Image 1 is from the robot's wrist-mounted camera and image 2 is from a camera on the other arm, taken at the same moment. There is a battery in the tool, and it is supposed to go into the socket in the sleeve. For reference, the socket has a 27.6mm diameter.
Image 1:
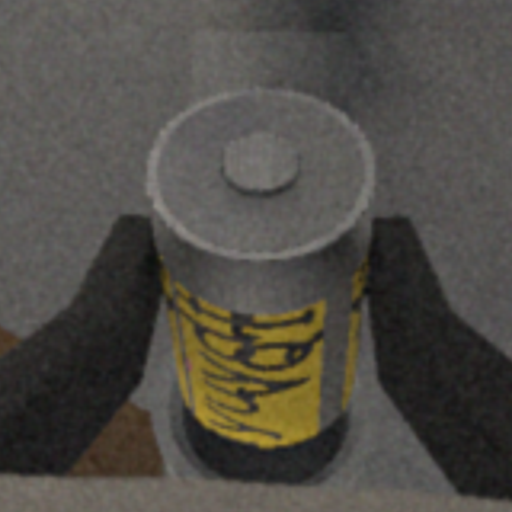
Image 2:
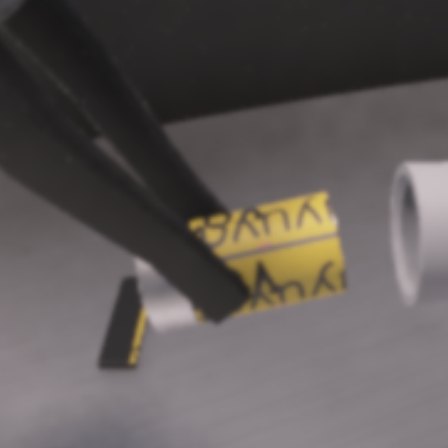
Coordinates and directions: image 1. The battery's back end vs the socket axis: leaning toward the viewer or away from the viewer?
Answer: Away
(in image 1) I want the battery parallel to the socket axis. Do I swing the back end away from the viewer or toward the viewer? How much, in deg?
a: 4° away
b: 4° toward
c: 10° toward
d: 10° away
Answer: c
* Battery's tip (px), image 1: (267, 371)
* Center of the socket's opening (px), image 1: (266, 408)
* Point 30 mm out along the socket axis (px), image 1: (266, 352)
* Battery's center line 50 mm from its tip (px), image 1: (260, 167)
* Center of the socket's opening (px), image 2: (405, 235)
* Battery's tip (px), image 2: (336, 241)
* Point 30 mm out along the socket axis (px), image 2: (289, 240)
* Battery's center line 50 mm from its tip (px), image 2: (148, 283)
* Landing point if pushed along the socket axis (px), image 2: (404, 238)
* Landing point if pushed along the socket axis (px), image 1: (266, 402)
